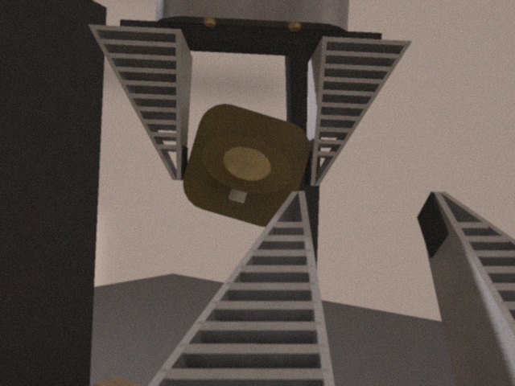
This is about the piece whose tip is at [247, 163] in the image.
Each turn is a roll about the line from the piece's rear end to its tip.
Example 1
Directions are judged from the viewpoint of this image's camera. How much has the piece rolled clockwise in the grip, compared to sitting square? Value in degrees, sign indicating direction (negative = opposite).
14

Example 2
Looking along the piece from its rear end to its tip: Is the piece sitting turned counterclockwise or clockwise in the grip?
Counterclockwise

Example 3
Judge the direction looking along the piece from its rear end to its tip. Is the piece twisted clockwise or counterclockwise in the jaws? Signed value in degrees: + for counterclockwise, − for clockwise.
14
